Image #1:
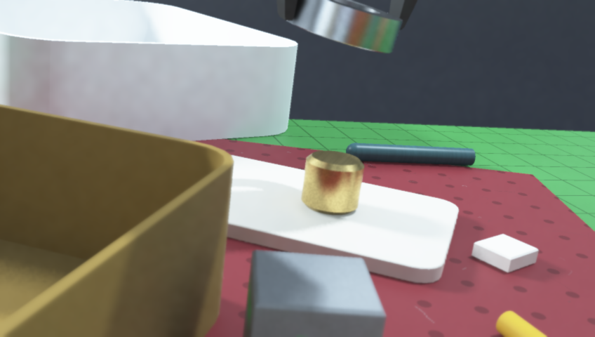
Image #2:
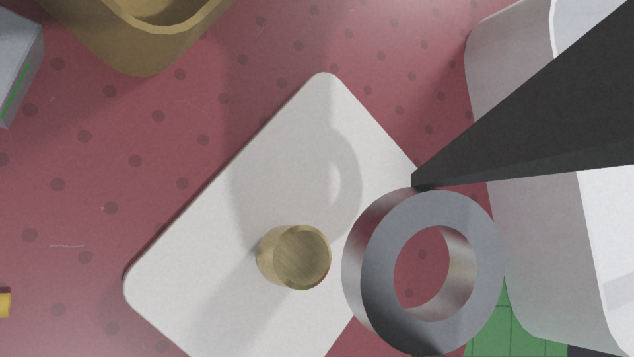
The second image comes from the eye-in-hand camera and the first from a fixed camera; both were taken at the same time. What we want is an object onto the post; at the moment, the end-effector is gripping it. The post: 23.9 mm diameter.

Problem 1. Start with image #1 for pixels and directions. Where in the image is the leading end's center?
[338, 34]

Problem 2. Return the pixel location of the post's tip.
[335, 157]

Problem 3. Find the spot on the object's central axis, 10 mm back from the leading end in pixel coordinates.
[346, 10]

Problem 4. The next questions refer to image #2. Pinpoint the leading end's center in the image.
[411, 263]

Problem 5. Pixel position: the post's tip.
[305, 257]

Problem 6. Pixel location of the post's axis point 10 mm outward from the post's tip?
[317, 258]

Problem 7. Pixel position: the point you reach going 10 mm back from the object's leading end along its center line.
[430, 271]

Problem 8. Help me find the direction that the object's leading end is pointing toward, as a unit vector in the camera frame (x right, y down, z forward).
[-0.35, -0.05, 0.94]

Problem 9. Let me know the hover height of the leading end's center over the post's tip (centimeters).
4.8

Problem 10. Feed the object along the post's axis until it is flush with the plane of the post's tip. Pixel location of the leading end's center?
[335, 256]

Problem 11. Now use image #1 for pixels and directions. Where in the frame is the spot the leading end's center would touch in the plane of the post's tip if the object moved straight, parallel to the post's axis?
[322, 148]

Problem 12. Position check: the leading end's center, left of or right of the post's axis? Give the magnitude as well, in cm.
0.6 cm left

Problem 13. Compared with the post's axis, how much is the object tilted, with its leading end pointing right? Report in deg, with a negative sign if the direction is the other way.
-10

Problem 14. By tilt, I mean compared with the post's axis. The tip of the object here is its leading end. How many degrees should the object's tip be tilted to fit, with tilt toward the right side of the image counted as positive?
10°

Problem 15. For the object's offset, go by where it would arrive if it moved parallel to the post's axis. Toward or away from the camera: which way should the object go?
Toward the camera

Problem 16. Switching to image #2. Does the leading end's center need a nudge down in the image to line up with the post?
yes

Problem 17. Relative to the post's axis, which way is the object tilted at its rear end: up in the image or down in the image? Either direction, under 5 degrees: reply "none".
down
